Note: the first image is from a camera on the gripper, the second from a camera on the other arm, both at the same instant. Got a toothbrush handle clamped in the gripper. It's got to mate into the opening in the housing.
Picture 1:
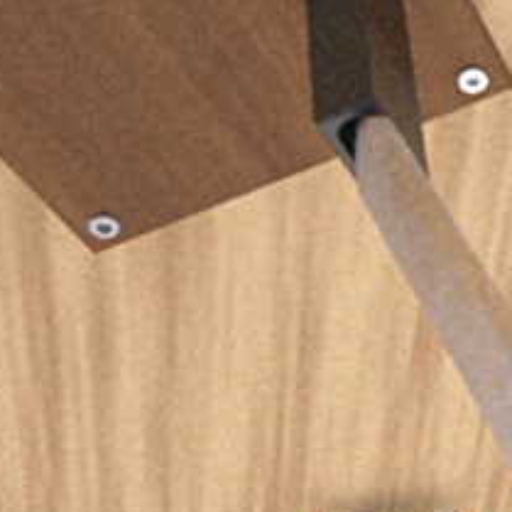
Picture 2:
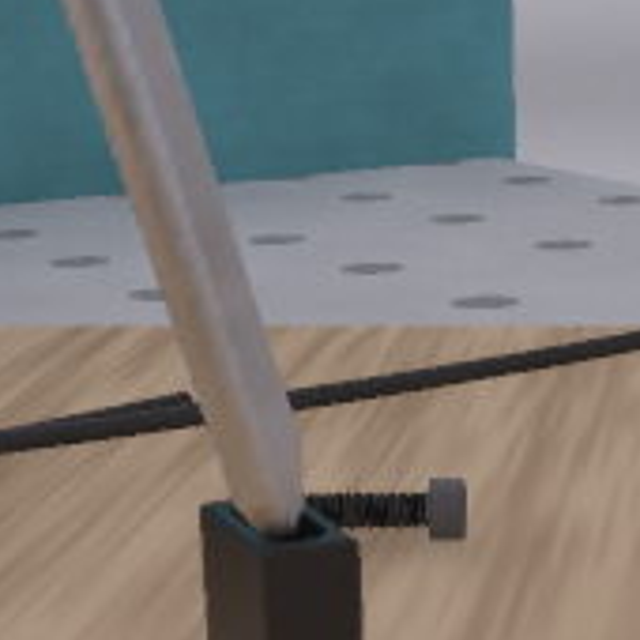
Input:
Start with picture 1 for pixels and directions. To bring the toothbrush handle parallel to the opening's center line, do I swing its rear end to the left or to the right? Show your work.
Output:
Leading end at [366, 143]
30 mm back along its center line: [446, 278]
If it were straight, that would be at [384, 314]
The difference has a component of 65.3 px to the right
At about 9.11 px/mm, that's 65.3 / 9.11 = 7.2 mm
Its rear end leans asin(7.2 / 30) = 14° that way, so its leading end points to the left
Final answer: left

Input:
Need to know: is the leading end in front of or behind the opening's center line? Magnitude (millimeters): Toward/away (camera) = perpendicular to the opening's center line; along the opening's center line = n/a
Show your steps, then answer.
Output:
Picture 1: leading end at [366, 143], opening at [374, 156]
Picture 2: leading end at [283, 519], opening at [276, 519]
Let g be the gap along the axis, d the offset away from picture 1's camera, and s the offset to the right in picture 1
s ≈ -0.8 mm
In picture 1 it looks -1.6 mm out along the axis: 0.65 g + 0.76 d = -1.6
In picture 2 it looks 0.0 mm out along the axis: 0.96 g + 0.28 d + 0.02 s = 0.0
Solving: g = 0.8 mm, d = -2.8 mm
Final answer: in front, 2.8 mm

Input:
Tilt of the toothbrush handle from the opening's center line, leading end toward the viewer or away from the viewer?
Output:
away

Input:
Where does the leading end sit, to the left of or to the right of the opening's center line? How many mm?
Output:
left, 0.8 mm

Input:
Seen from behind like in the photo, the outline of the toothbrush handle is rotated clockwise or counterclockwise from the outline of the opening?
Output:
clockwise

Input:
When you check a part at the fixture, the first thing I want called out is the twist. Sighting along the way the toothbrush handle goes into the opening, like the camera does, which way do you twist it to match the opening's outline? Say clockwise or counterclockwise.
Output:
counterclockwise

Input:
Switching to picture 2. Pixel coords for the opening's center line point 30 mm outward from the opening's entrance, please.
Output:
[256, 152]

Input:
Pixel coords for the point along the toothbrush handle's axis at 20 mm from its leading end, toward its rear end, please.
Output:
[207, 290]

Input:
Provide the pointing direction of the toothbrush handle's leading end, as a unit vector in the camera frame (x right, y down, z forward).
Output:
[0.26, 0.88, 0.40]

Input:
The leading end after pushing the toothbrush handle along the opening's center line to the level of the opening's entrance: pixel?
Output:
[284, 529]

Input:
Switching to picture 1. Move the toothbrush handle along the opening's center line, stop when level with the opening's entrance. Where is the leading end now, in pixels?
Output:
[365, 139]

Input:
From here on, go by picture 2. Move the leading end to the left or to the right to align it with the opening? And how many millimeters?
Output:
left, 0.6 mm
